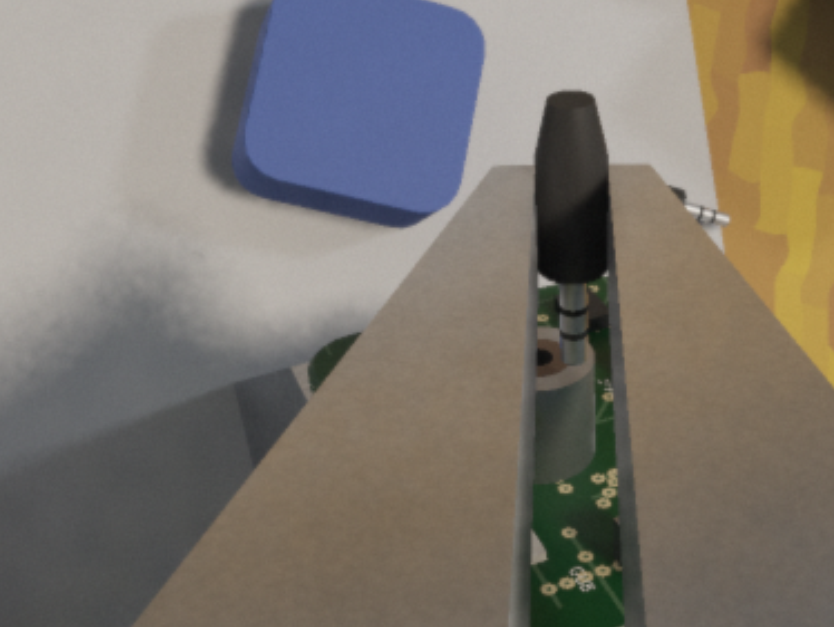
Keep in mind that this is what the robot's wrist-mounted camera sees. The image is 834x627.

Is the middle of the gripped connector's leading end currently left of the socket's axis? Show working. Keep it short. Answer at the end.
Tip at [574, 361], socket at [537, 357]
Gap along the axis ≈ 1.8 mm
Pushed straight in, it lands at [574, 372]
Its miss has a component of 36.5 px right
Scale that way ≈ 7.63 px/mm
Offset = 36.5 / 7.63 = 4.8 mm
=> No

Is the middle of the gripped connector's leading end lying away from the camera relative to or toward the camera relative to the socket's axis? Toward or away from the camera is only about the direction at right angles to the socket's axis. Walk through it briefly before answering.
Tip at [574, 361], socket at [537, 357]
Gap along the axis ≈ 1.8 mm
Pushed straight in, it lands at [574, 372]
Its miss has a component of 15.5 px toward the camera
Scale that way ≈ 4.3 px/mm
Offset = 15.5 / 4.3 = 3.6 mm
=> Toward

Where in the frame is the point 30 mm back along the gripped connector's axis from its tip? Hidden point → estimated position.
[571, 149]

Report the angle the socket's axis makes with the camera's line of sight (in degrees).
56 degrees

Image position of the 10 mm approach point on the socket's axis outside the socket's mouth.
[535, 292]

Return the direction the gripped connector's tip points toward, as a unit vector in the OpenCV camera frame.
[0.01, 0.88, 0.47]
